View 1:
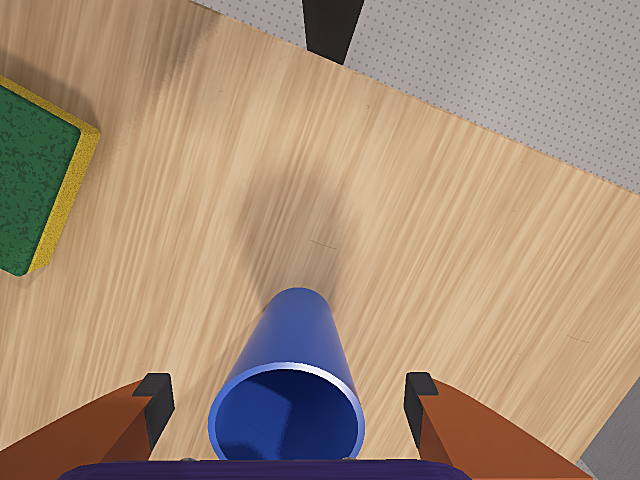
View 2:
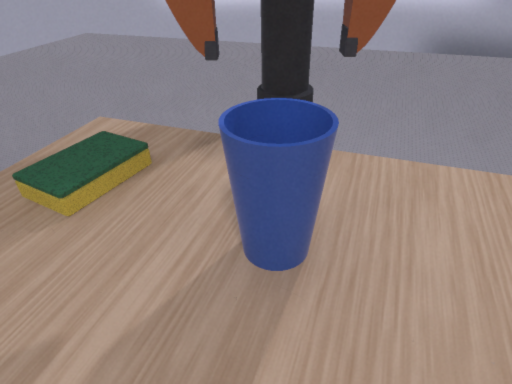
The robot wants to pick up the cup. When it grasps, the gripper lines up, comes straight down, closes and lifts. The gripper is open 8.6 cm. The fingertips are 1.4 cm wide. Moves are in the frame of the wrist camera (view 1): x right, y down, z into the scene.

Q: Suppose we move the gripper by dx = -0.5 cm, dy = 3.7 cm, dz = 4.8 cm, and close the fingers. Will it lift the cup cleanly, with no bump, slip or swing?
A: Yes.

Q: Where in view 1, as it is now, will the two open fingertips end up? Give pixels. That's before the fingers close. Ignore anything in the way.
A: (204, 422) and (372, 421)
